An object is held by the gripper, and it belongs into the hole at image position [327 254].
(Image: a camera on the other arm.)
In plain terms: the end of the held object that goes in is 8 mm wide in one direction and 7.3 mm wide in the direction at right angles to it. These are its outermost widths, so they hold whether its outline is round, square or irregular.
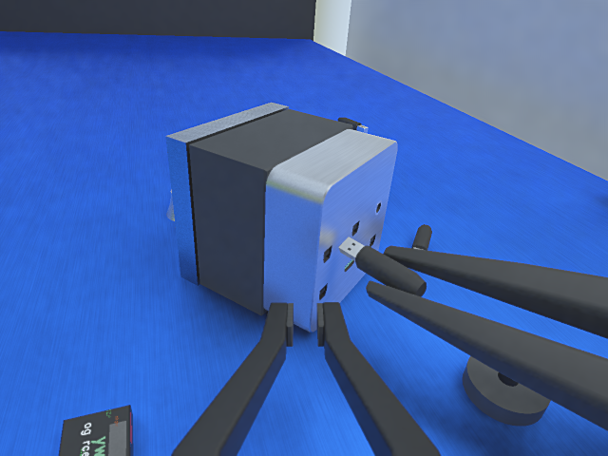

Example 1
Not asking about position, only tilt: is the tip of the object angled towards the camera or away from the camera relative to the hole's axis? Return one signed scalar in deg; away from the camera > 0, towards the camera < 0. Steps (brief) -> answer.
If it were straight, the object would be seen about 71° from end-on
It's seen about 60° from end-on
Its back end leans 71 - 60 = 11° towards the camera, so its tip points away from the camera
=> 11
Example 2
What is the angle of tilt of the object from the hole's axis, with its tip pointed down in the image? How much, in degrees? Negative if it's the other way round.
-8
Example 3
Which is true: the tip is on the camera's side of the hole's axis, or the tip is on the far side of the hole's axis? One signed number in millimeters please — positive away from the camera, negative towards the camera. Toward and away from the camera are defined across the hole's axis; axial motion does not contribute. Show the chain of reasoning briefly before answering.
Tip at (344, 245), hole at (327, 254)
Gap along the axis ≈ 3.2 mm
Pushed straight in, it lands at (339, 243)
Its miss has a component of 6.8 px away from the camera
Scale that way ≈ 0.69 px/mm
Offset = 6.8 / 0.69 = 9.9 mm
=> 9.9
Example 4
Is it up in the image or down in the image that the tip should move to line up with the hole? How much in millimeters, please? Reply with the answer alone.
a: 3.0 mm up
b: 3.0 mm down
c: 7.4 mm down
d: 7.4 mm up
c
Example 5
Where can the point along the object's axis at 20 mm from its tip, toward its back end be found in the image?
(374, 264)
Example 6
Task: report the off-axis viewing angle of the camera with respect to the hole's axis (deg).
69
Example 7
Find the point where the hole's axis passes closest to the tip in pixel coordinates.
(333, 257)
